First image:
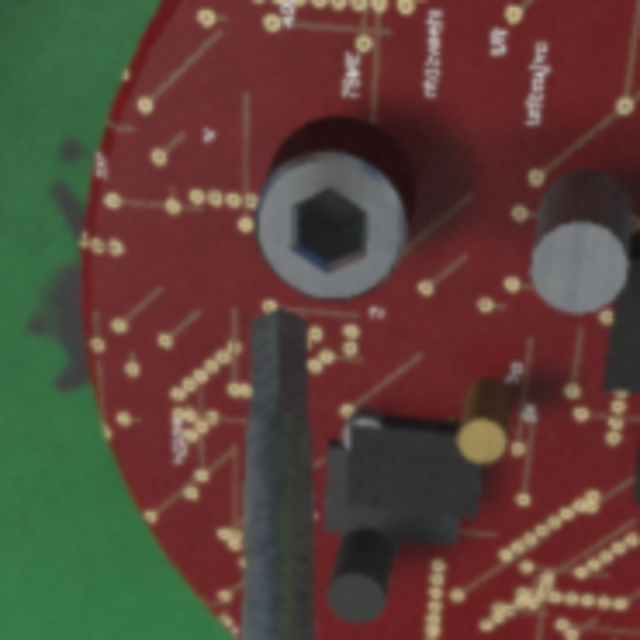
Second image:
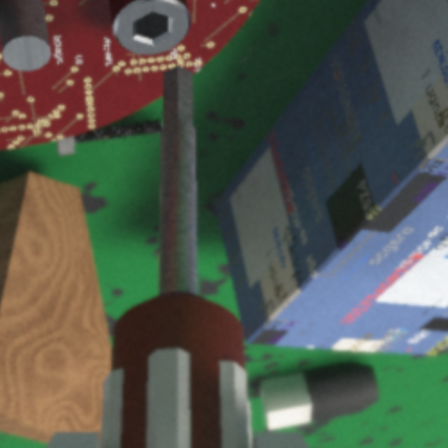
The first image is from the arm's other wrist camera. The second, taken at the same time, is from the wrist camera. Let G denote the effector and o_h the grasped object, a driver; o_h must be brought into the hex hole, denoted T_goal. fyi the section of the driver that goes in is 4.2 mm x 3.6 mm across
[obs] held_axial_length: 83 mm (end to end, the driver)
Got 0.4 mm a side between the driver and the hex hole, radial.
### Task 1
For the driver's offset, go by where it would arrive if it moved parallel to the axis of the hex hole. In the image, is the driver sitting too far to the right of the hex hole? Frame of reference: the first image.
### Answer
No
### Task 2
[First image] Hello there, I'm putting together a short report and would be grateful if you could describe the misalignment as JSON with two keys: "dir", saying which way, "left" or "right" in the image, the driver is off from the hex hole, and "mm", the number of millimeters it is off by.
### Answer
{"dir": "left", "mm": 1.1}
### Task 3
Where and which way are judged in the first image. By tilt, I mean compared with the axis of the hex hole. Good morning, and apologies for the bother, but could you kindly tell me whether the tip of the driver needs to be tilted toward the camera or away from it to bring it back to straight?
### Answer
Away
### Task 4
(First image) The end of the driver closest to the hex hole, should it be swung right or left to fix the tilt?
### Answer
It should be swung right.
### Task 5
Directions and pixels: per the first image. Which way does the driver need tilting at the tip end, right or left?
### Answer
Right
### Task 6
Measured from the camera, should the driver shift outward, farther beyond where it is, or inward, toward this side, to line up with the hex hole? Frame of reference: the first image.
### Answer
Inward
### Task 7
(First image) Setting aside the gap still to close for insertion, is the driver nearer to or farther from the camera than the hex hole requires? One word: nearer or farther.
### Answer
farther
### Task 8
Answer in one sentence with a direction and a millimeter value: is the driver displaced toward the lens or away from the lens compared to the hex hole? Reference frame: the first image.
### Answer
It is displaced 2.2 mm away from the lens.
